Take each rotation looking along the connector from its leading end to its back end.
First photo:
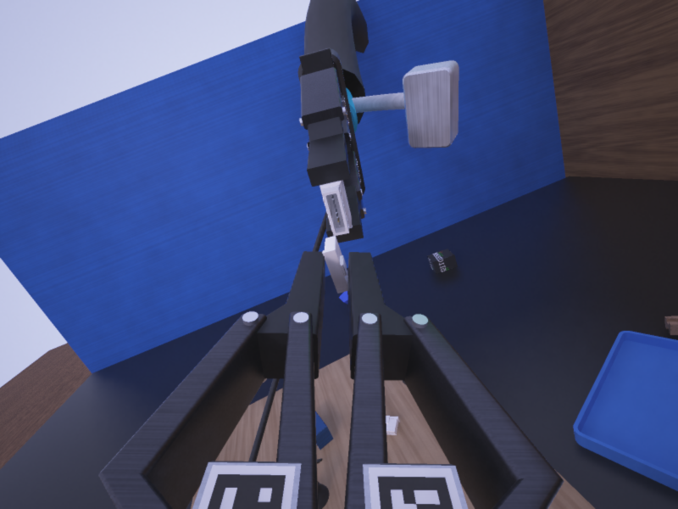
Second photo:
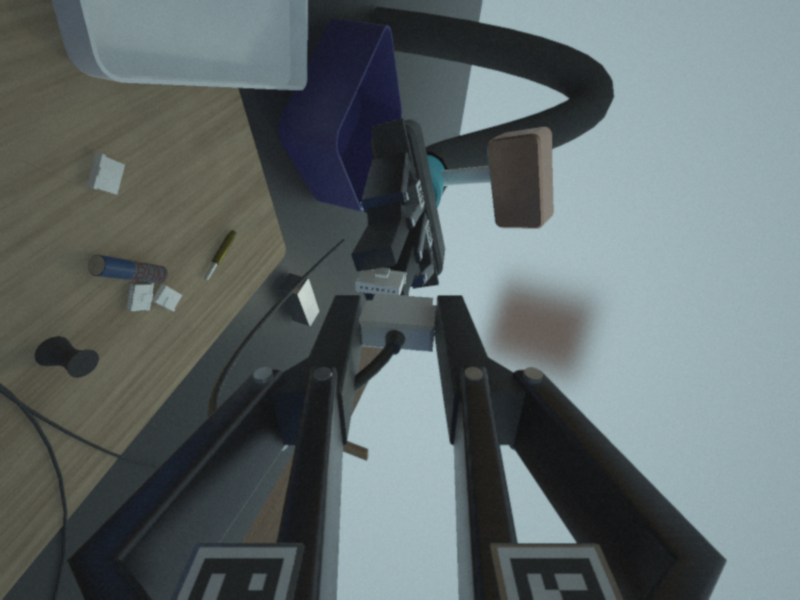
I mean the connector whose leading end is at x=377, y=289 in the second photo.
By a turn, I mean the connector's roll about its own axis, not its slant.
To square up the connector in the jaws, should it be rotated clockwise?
No
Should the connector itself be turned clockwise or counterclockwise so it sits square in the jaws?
Counterclockwise
